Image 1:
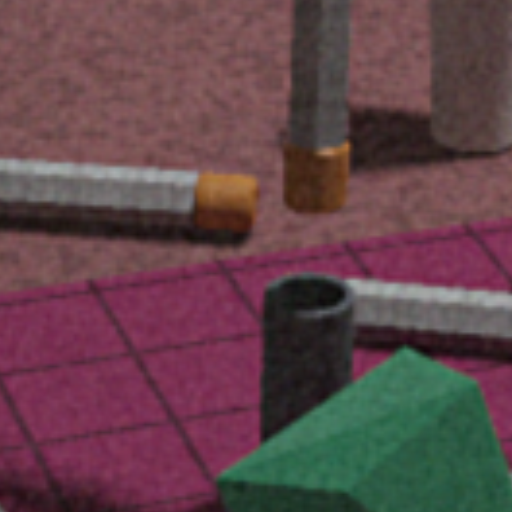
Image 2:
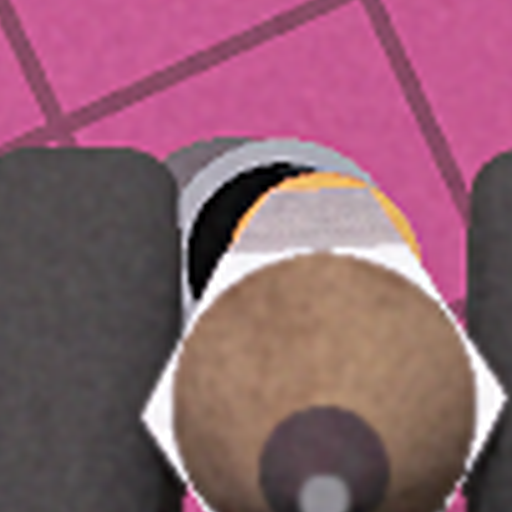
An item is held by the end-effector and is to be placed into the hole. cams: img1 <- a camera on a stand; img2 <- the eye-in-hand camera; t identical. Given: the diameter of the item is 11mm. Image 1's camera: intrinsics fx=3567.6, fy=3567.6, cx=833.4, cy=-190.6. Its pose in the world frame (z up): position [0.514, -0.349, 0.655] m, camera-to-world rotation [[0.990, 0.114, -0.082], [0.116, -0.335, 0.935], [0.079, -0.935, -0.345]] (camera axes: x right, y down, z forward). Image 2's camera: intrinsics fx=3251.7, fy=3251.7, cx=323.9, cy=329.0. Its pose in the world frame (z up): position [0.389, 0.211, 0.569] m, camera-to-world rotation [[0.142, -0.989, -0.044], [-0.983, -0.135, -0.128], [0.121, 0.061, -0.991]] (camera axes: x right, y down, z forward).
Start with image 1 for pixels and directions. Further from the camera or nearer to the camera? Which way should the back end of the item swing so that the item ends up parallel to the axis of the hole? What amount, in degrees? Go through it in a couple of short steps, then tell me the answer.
If it were straight, the item would be seen about 63° from end-on
It's seen about 70° from end-on
Its back end leans 70 - 63 = 7° further from the camera, so its leading end points nearer to the camera
So: Nearer, 7°

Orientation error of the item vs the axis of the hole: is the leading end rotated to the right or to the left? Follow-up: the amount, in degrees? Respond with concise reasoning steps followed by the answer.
Leading end at (314, 206)
30 mm back along its center line: (321, 37)
If it were straight, that would be at (319, 45)
The difference has a component of 1.4 px to the right
At about 6.02 px/mm, that's 1.4 / 6.02 = 0.2 mm
Its back end leans asin(0.2 / 30) = 0° that way
So: 0°

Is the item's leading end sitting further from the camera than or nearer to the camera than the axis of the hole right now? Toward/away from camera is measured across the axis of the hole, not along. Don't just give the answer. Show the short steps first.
Leading end at (314, 206), hole at (309, 293)
Gap along the axis ≈ 17.1 mm
Pushed straight in, it lands at (311, 295)
Its miss has a component of 1.9 px nearer to the camera
Scale that way ≈ 2.78 px/mm
Offset = 1.9 / 2.78 = 0.7 mm
So: Nearer
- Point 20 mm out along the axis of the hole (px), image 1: (312, 189)
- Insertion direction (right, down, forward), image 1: [-0.08, 0.94, 0.34]
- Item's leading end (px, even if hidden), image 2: (324, 263)
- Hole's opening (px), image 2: (282, 260)
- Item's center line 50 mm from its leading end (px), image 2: (324, 314)
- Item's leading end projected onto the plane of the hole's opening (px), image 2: (292, 252)
